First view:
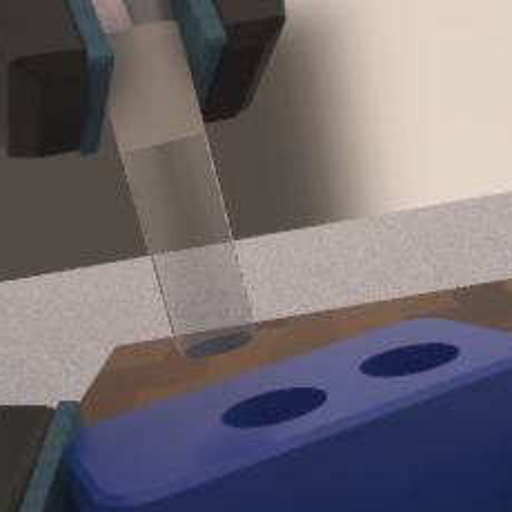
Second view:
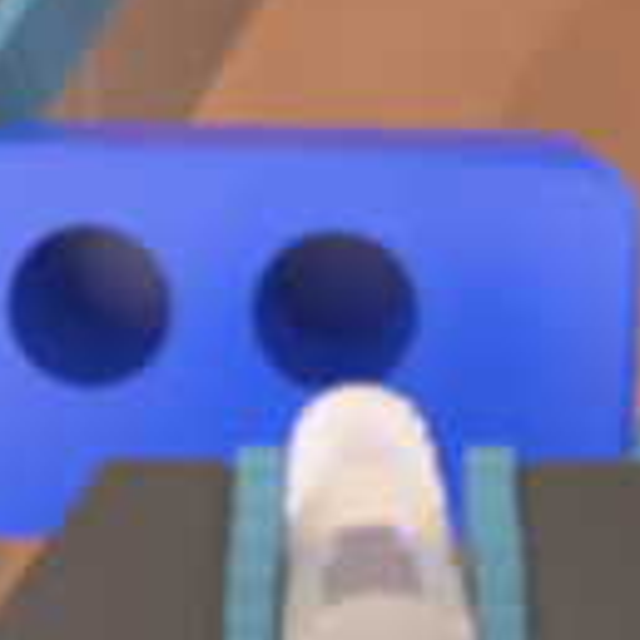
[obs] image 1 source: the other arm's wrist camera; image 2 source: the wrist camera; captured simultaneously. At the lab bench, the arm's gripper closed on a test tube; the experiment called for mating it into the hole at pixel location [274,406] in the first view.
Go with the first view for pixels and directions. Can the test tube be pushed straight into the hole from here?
Not yet. Shift the test tube 4 mm to the right and 7 mm toward the viewer. Then slide it straight in.
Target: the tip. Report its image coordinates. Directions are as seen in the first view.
(218, 345)
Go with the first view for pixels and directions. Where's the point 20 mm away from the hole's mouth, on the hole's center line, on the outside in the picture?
(231, 221)
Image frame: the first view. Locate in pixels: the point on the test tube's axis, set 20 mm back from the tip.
(170, 168)
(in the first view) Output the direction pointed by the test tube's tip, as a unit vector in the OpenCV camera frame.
[0.23, 0.94, 0.24]
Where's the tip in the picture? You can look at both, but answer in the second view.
(359, 450)
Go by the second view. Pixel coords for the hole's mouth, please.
(334, 312)
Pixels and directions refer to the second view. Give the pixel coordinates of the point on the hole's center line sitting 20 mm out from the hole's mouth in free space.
(328, 369)
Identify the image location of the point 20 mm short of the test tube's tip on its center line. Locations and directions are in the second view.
(367, 533)
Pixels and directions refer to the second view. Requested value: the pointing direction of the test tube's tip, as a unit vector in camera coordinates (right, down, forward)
[0.00, -0.17, 0.99]
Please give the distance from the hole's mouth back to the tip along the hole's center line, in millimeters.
6
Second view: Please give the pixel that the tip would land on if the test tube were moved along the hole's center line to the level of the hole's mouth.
(360, 429)
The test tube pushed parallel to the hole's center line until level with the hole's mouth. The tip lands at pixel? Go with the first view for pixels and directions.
(231, 397)
